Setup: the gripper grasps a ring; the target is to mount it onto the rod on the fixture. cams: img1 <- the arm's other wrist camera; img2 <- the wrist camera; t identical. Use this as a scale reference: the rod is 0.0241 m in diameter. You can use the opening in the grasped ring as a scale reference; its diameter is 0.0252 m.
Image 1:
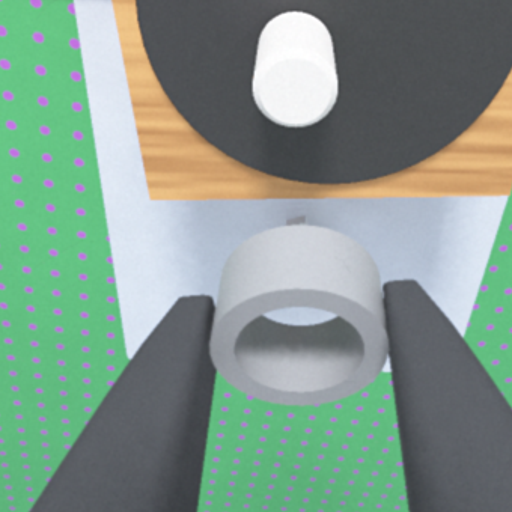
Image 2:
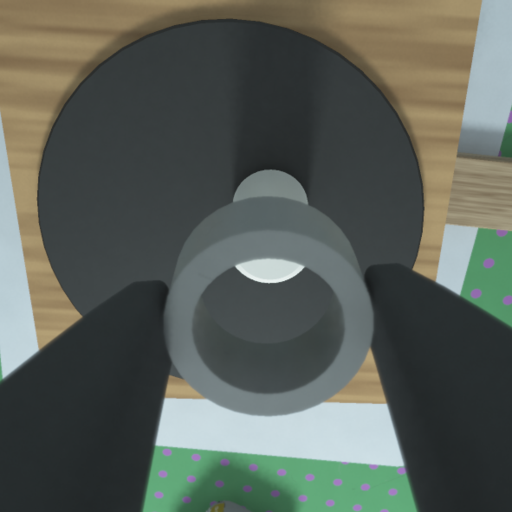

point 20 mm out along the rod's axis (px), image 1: [295, 124]
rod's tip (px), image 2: [270, 247]
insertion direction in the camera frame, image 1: [-0.03, -0.58, 0.81]
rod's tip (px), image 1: [295, 91]
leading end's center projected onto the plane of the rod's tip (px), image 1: [299, 147]
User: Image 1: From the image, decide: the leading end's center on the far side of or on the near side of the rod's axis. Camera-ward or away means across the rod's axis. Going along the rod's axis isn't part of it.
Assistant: far side
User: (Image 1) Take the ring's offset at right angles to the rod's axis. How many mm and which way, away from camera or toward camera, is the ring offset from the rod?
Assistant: 18 mm away from the camera.
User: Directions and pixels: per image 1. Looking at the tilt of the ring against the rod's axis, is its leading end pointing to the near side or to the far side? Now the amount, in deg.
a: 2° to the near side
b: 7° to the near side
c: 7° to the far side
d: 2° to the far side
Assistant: a
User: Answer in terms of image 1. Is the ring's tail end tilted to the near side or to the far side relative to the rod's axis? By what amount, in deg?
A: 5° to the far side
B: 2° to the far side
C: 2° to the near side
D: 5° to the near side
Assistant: B
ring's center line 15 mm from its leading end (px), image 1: [299, 340]
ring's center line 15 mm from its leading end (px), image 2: [268, 321]
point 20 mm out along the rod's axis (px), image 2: [269, 278]
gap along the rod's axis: 0.061 m
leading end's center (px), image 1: [300, 286]
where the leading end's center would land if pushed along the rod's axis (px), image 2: [268, 184]
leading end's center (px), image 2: [267, 285]
